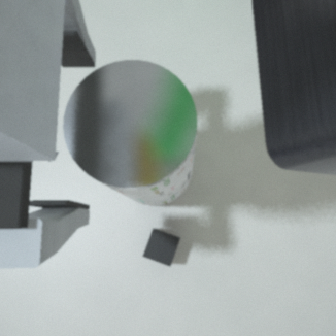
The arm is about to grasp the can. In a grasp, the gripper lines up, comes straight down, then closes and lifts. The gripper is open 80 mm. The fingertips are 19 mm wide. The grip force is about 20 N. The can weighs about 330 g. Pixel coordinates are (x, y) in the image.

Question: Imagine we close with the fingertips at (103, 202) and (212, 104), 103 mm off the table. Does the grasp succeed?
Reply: Yes
